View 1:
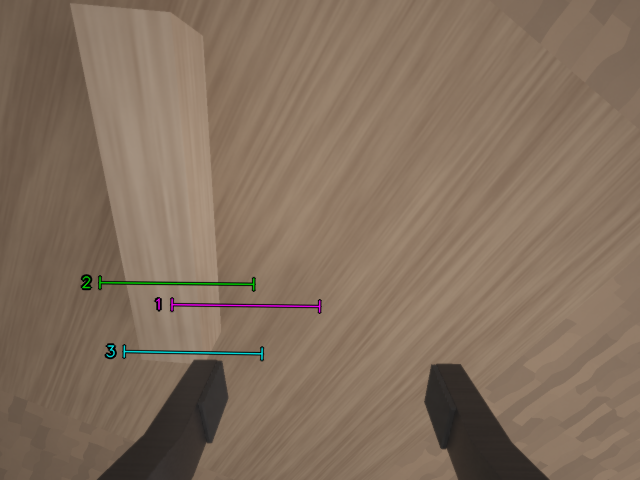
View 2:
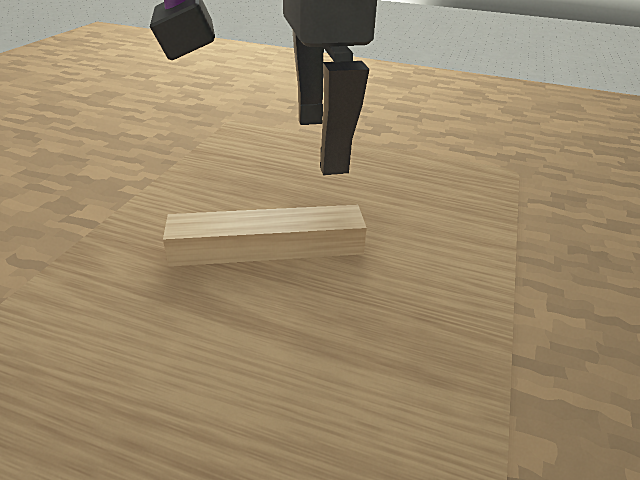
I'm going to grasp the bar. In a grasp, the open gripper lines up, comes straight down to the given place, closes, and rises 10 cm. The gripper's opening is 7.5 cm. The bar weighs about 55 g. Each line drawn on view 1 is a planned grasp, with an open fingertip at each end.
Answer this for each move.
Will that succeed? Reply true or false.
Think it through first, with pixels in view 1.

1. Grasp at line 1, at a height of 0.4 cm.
Open fingertips: (172, 304) and (319, 306)
Way in: a finger hits the bar at (154, 344).
Answer: false
